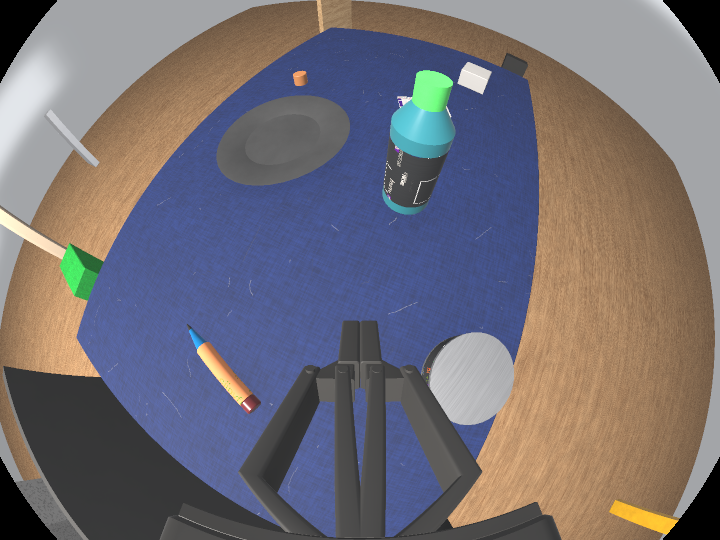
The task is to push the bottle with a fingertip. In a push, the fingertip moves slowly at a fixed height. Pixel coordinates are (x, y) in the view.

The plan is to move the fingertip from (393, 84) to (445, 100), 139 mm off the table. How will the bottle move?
It starts to tip over.
